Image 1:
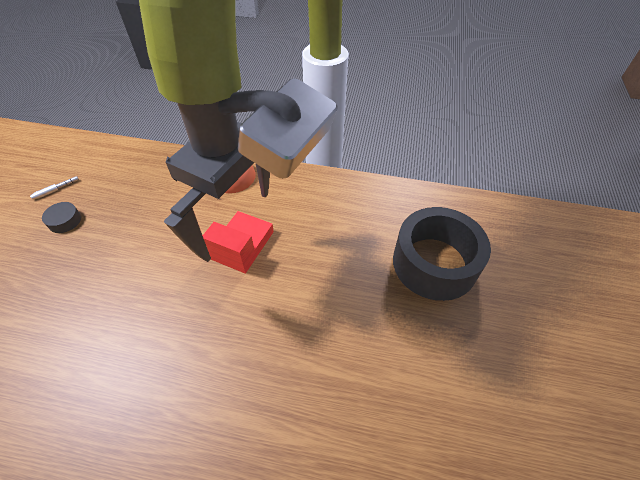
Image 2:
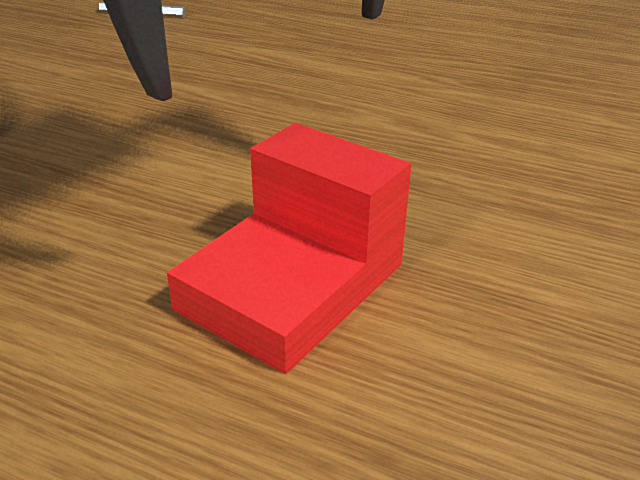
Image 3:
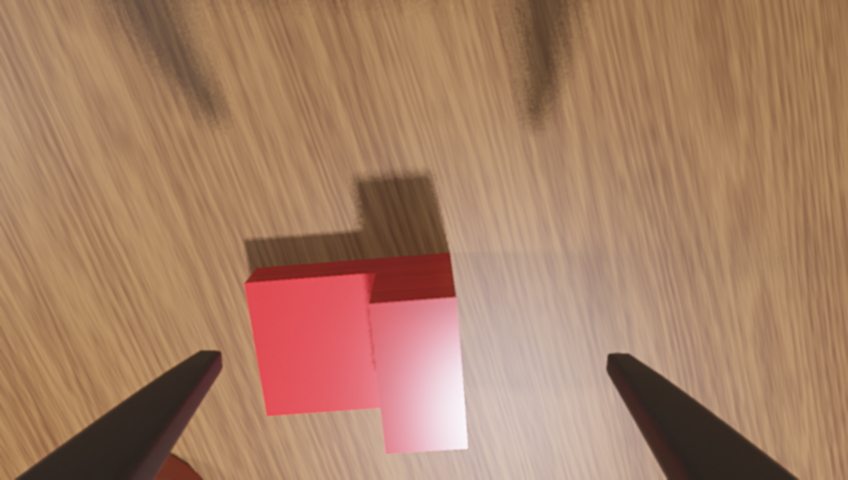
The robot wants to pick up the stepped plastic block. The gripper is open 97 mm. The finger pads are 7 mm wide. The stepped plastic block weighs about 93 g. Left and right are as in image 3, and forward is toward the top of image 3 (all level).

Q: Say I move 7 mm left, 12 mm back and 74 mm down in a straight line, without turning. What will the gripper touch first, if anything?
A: The stepped plastic block
